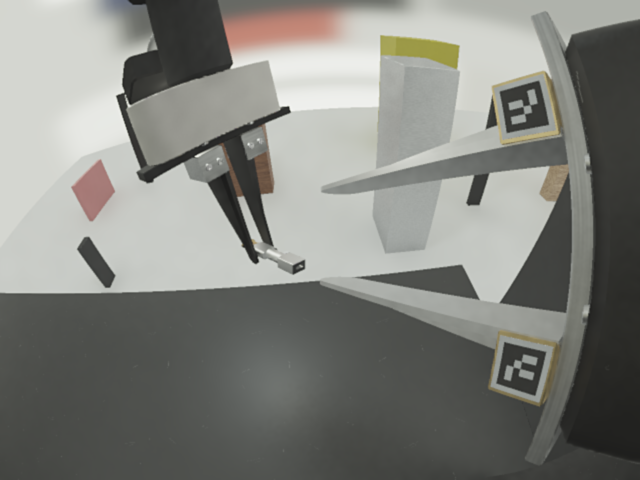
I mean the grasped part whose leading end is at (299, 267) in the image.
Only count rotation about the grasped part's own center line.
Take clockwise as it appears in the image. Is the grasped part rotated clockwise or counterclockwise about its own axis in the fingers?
Clockwise
